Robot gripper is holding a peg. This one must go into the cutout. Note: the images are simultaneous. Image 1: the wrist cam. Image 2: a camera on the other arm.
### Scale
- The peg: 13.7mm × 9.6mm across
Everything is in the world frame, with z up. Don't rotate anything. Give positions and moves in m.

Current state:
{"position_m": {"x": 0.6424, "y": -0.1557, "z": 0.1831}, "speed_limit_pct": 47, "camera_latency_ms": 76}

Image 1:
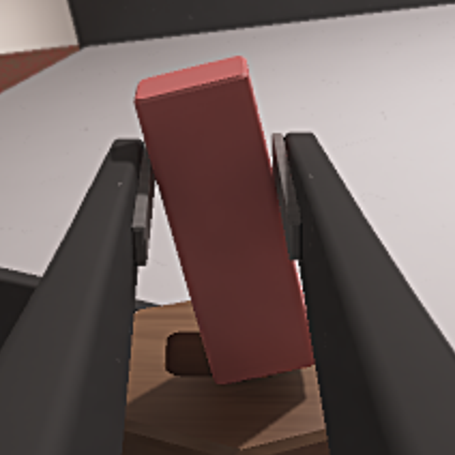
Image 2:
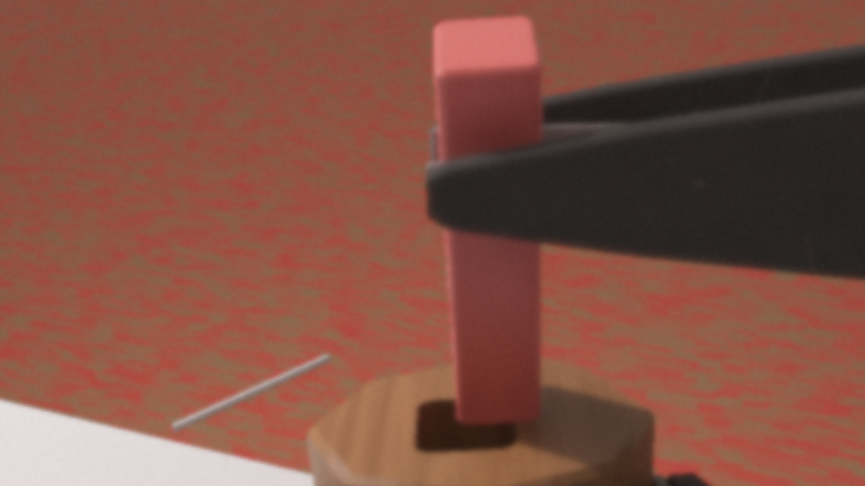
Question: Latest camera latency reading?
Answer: 76 ms
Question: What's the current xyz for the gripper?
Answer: {"x": 0.6424, "y": -0.1557, "z": 0.1831}
